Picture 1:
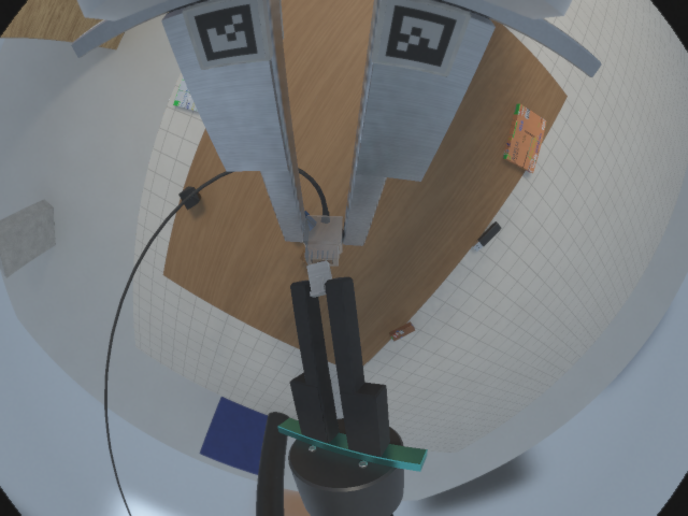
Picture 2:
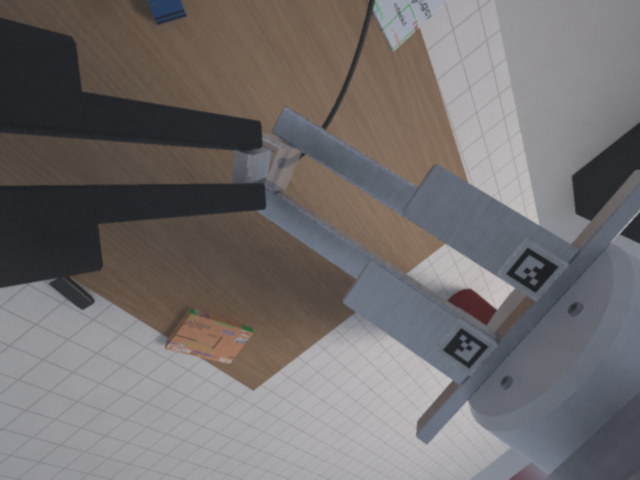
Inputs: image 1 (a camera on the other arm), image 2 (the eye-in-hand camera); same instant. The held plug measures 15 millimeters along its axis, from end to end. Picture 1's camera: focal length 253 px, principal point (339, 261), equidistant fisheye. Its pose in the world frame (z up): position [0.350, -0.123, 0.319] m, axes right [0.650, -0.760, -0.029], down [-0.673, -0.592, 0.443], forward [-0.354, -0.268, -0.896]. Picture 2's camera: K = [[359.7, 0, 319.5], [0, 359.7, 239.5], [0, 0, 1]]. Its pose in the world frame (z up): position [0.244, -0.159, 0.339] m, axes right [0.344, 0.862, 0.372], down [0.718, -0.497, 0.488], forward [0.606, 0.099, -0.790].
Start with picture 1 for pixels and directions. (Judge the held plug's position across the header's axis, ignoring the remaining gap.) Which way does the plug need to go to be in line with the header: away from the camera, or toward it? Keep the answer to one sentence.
It needs to go away from the camera.
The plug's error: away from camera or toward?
Toward the camera.
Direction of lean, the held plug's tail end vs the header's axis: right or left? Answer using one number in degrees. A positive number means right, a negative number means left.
15
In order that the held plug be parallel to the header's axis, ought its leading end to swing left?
No
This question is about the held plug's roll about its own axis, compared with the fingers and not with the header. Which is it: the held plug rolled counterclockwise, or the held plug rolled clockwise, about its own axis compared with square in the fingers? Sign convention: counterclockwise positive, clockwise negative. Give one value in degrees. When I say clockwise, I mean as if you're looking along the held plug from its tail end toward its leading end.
-22
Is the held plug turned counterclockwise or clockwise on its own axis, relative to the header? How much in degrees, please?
Counterclockwise, 9 degrees
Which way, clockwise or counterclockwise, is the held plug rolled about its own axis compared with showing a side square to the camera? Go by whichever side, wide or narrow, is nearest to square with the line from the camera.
Counterclockwise
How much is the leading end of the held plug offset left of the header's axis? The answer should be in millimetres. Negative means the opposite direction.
2
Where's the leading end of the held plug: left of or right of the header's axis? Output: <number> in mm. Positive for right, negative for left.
-2
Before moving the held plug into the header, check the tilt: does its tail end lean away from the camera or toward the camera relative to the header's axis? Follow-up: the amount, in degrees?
Away, 2 degrees
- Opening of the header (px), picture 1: (322, 261)
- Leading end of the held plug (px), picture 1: (318, 264)
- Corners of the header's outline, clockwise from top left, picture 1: (310, 259), (332, 260), (333, 264), (311, 263)
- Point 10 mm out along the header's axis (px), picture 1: (320, 280)
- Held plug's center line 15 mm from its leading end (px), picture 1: (323, 293)
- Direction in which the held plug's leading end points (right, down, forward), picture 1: [-0.20, -0.93, 0.29]
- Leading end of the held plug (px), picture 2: (264, 161)
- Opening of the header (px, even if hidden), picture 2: (259, 161)
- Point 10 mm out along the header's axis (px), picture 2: (247, 161)
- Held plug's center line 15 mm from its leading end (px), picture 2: (240, 168)
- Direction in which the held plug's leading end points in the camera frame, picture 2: [0.43, -0.36, 0.83]
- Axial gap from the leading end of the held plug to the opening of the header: 2 mm
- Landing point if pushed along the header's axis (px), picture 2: (267, 161)
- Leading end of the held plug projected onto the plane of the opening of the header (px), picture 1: (318, 259)
